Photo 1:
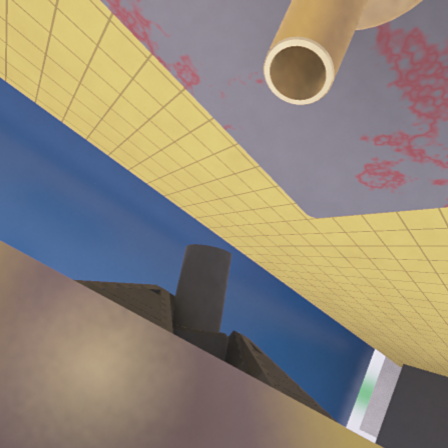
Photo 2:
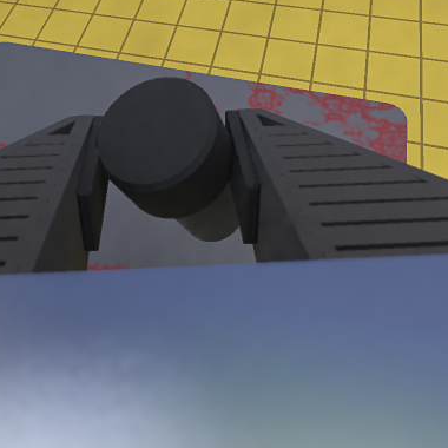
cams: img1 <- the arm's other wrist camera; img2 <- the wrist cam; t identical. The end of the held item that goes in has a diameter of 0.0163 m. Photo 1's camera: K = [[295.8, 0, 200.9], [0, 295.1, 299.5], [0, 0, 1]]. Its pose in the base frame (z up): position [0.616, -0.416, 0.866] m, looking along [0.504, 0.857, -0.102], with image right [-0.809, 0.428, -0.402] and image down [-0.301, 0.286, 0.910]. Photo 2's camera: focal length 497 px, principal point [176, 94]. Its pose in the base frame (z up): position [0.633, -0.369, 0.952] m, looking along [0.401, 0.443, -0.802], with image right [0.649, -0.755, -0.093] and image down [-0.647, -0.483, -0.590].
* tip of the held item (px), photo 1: [208, 251]
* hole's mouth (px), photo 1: [296, 75]
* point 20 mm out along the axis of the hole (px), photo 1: [271, 132]
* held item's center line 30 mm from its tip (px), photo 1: [191, 341]
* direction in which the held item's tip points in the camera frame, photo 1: [0.19, -0.98, 0.06]
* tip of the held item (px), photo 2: [212, 209]
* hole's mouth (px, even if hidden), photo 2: [227, 329]
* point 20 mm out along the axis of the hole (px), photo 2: [226, 313]
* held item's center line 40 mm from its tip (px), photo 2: [152, 128]
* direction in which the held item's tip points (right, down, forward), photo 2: [0.32, 0.54, 0.78]
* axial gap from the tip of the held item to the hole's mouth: 55.6 mm
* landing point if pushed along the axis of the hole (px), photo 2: [218, 278]
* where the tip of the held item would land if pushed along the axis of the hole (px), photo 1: [273, 108]
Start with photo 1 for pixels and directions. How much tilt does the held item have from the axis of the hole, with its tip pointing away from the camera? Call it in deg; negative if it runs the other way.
-2
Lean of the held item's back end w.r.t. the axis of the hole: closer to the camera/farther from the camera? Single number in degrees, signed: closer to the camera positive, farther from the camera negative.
-2
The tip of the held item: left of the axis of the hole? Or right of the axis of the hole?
left
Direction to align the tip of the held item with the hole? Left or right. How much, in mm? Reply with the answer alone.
right, 2.7 mm
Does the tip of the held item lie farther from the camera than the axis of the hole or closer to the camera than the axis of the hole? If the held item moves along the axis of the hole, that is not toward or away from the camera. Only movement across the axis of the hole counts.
farther
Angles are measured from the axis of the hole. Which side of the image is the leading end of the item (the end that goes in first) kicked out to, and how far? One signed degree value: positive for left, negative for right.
13°
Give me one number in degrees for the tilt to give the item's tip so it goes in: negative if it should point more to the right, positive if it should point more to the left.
-13°
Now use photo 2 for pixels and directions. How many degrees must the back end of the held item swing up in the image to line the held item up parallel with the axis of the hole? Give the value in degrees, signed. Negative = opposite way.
2
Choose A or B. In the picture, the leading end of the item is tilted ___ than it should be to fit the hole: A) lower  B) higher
B
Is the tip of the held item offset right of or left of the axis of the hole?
left
